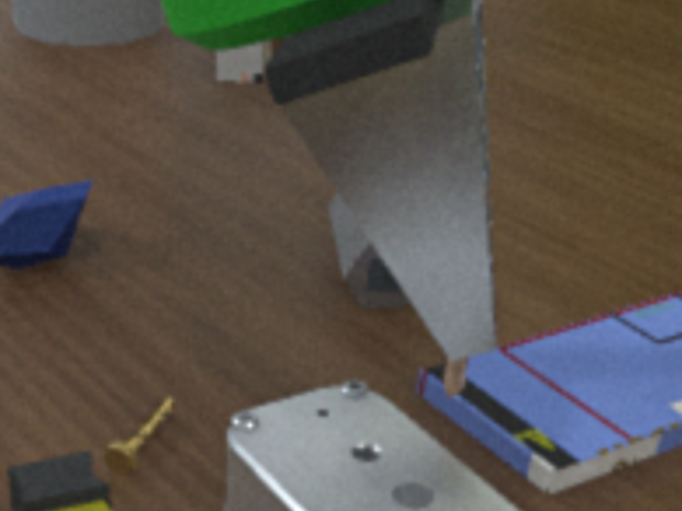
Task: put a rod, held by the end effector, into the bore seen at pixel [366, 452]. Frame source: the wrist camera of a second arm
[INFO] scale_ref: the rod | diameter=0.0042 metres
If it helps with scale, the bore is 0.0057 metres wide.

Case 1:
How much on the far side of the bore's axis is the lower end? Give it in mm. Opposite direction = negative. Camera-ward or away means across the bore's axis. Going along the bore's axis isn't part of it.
25

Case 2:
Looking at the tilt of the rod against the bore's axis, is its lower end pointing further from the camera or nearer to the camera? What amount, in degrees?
Hard to tell from this view: probably between 6.0 deg nearer and 22.0 deg further. I'd look again from closer, or from another side.

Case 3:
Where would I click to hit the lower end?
(452, 392)

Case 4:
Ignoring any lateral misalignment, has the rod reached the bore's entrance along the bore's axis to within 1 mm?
yes

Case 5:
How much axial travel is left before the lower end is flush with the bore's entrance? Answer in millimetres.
1 mm

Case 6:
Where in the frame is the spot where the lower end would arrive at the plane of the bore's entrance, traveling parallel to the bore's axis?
(451, 394)
